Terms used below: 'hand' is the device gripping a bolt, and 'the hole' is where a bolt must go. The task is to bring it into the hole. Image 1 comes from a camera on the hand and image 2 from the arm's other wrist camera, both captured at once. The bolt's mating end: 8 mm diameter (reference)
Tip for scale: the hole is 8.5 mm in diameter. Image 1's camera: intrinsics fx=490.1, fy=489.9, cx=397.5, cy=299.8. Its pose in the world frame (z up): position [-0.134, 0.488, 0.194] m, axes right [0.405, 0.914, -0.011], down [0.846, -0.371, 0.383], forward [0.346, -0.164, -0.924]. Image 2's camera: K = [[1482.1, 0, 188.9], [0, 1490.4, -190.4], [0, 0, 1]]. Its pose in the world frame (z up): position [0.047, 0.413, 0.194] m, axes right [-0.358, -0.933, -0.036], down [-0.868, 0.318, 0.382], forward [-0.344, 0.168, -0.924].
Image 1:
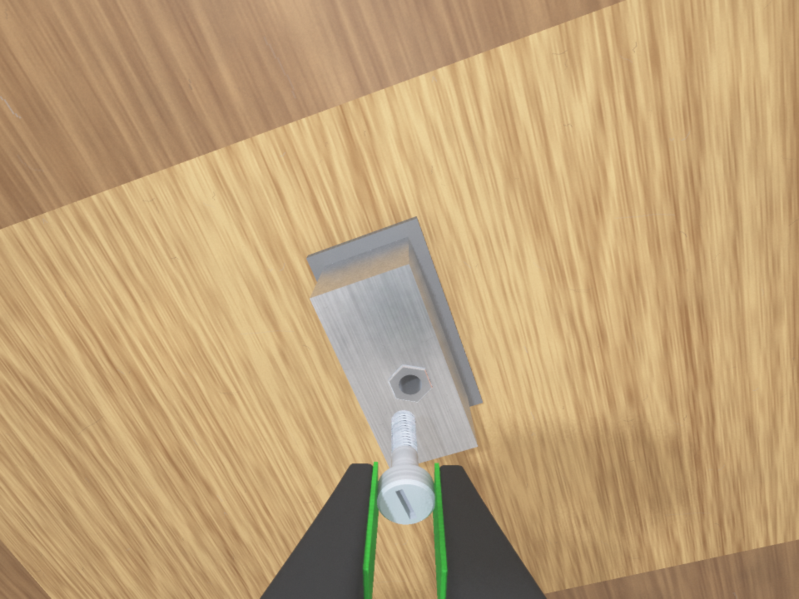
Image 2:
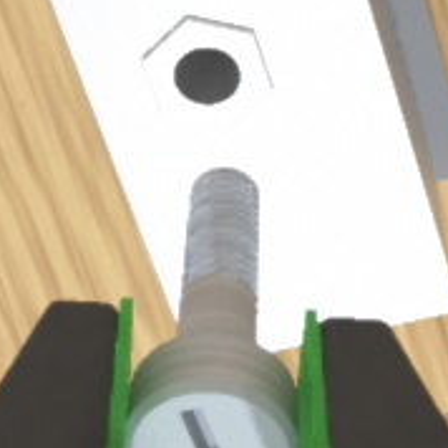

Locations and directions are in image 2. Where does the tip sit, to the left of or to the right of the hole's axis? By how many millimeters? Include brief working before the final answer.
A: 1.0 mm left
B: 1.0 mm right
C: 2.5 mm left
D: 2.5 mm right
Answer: Tip at (225, 194), hole at (207, 76)
Gap along the axis ≈ 21.9 mm
Pushed straight in, it lands at (227, 82)
Its miss has a component of 20.8 px to the right
Scale that way ≈ 8.22 px/mm
Offset = 20.8 / 8.22 = 2.5 mm
Answer: D
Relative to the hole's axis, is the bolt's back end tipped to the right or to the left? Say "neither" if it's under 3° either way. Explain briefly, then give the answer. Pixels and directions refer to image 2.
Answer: Tip at (225, 194)
30 mm back along its center line: (213, 402)
If it were straight, that would be at (220, 403)
The difference has a component of 7.4 px to the left
At about 11.2 px/mm, that's 7.4 / 11.2 = 0.7 mm
Its back end leans asin(0.7 / 30) = 1° that way, so its tip points to the right
Answer: neither
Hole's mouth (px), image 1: (410, 384)
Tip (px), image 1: (403, 419)
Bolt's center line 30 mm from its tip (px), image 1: (405, 487)
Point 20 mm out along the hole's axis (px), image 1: (411, 417)
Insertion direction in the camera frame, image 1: [0.01, -0.38, 0.92]
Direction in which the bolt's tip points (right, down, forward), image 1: [-0.01, -0.38, 0.92]
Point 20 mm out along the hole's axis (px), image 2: (202, 177)
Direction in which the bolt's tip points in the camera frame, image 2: [0.06, -0.38, 0.92]
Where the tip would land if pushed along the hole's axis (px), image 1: (403, 383)
